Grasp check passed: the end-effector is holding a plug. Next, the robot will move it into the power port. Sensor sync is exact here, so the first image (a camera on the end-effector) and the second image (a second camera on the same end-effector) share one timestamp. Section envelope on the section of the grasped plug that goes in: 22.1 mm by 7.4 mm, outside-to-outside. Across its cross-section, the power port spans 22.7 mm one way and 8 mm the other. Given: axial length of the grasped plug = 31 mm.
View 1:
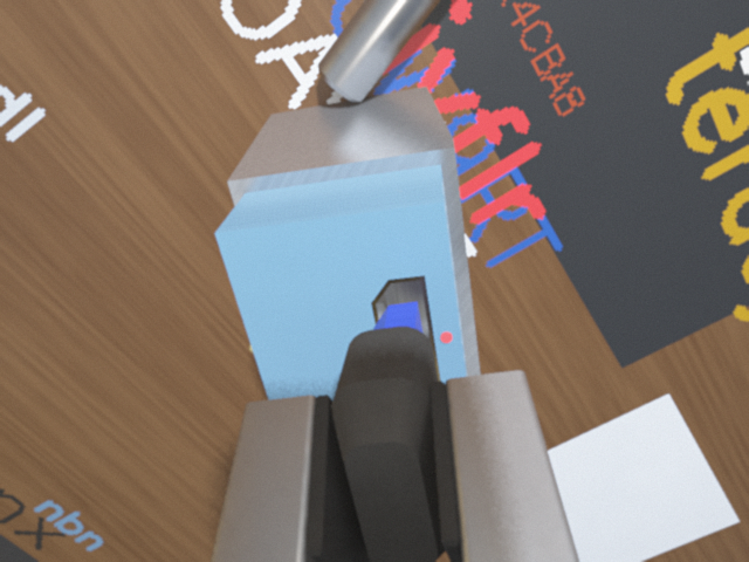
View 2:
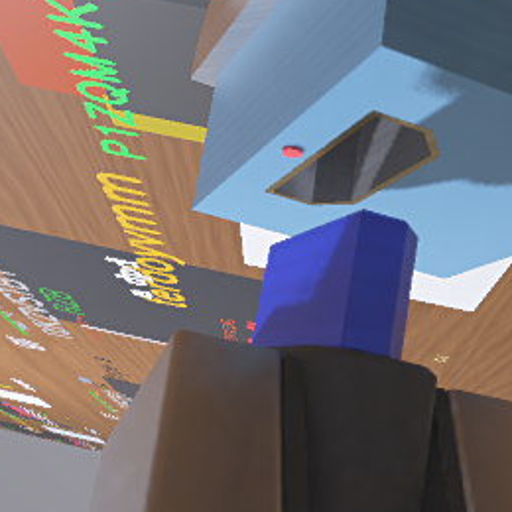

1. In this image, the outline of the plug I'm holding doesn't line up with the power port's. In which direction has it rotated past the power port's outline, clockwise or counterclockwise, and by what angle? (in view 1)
Counterclockwise, 2°.
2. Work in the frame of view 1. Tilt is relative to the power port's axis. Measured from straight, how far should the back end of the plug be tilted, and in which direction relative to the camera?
6°, away from the camera
